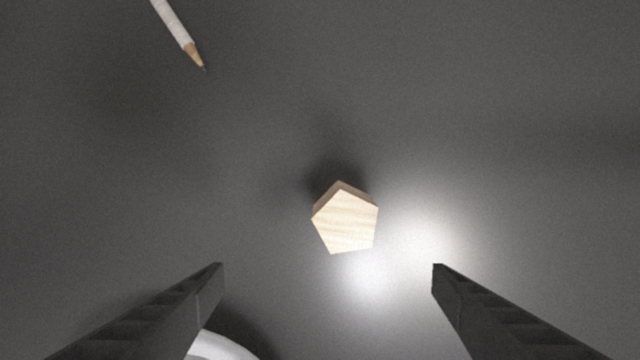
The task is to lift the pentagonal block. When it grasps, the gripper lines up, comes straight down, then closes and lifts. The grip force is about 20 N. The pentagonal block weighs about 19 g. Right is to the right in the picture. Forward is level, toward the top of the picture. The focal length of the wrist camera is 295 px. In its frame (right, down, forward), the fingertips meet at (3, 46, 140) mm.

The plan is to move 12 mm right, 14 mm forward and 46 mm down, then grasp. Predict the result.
It's held firmly, and lifts cleanly.

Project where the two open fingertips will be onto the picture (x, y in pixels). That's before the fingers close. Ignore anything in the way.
(267, 221) and (425, 221)
